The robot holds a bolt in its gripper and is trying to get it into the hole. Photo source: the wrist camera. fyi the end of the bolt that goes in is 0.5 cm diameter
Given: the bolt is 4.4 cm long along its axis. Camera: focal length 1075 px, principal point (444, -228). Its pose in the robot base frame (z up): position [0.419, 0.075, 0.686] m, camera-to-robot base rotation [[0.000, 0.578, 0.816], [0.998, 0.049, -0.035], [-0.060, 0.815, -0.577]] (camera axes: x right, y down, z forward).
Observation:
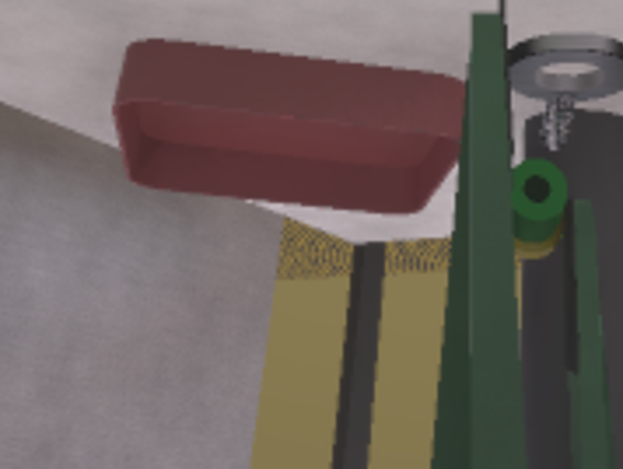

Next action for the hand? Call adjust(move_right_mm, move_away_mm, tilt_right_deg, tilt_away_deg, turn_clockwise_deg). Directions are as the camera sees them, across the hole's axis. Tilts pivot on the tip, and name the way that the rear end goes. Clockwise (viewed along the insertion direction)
adjust(-0.8, 3.3, 0, 0, 0)

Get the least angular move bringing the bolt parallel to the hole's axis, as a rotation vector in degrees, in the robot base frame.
[0, 0, 0]

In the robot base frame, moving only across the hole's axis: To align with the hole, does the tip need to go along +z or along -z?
-z

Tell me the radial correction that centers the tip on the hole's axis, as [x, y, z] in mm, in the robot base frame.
[0.2, -0.1, -3.3]

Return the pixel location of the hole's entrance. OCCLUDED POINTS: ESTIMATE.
(537, 189)

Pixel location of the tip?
(552, 137)

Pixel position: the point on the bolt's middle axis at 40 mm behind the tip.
(572, 52)

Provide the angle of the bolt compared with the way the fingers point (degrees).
63°

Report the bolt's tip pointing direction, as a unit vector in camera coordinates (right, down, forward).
[0.00, 0.62, 0.79]

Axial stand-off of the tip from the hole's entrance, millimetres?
42.8 mm

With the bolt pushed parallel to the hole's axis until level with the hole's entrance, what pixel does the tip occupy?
(537, 204)

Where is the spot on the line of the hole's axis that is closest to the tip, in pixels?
(552, 120)
